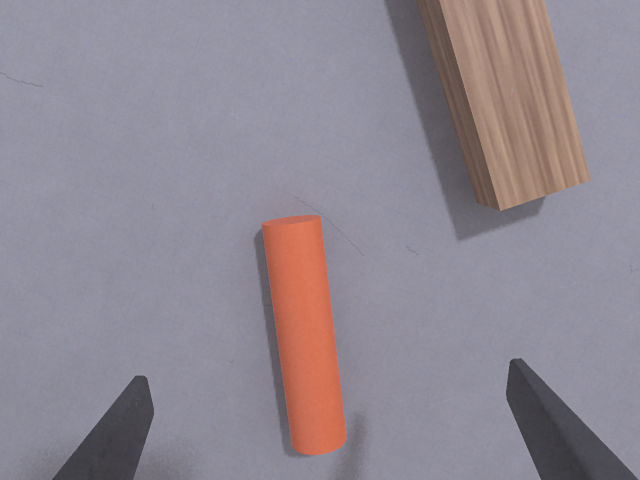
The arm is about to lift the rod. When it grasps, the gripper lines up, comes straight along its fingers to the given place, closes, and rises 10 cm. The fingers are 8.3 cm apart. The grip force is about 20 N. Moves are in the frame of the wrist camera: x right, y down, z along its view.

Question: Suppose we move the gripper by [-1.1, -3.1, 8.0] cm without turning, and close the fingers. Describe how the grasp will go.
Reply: It's held firmly, and lifts cleanly.
